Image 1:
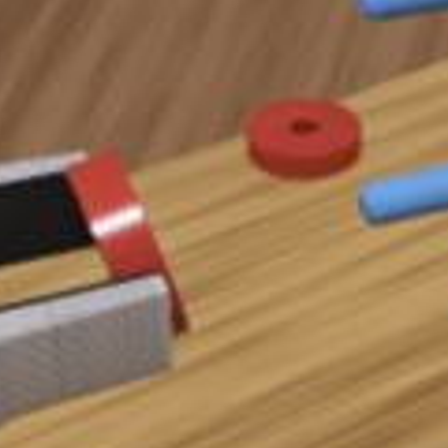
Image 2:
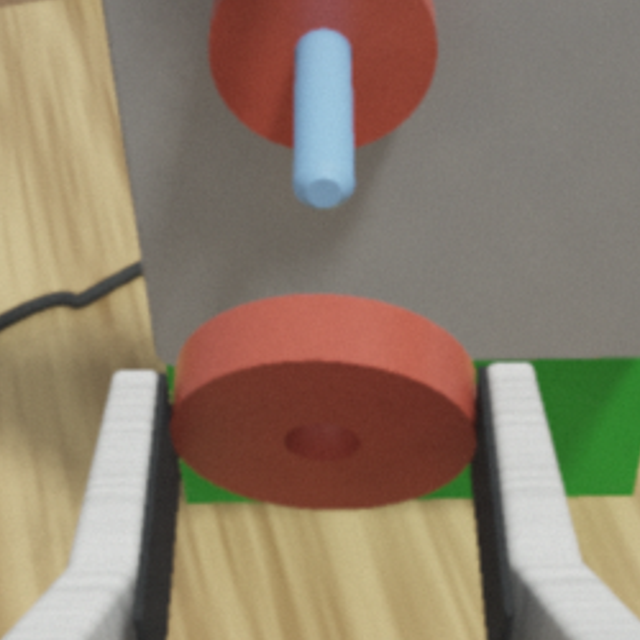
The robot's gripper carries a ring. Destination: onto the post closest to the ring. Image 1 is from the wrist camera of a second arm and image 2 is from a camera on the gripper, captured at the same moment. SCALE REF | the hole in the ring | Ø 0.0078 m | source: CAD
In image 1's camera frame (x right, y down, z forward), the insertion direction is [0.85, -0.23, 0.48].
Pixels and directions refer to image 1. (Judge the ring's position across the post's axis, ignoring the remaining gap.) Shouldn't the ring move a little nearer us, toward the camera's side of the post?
No
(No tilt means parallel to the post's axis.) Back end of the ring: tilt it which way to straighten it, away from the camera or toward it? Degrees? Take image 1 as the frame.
Toward the camera, 11°
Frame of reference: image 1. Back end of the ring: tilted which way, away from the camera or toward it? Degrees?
Away from the camera, 11°
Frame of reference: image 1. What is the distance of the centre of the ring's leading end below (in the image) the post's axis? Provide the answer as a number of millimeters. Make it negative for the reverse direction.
-2
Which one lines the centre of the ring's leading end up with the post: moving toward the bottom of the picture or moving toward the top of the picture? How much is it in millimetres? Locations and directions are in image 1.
down, 2 mm
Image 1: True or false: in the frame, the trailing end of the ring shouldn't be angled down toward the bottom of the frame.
True
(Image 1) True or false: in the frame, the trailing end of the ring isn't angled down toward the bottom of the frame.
False
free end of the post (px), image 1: (362, 207)
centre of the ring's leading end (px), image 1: (150, 240)
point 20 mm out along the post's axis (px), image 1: (246, 234)
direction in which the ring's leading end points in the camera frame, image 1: [0.87, -0.39, 0.29]
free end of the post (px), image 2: (323, 193)
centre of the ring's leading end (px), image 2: (325, 379)
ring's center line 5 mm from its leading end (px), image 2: (323, 421)
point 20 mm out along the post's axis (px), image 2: (324, 302)
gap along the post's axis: 35 mm
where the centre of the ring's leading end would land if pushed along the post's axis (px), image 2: (324, 172)
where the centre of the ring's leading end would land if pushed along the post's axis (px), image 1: (362, 192)
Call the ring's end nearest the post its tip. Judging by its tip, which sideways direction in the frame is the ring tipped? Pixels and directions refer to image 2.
Right
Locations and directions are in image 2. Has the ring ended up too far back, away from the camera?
No
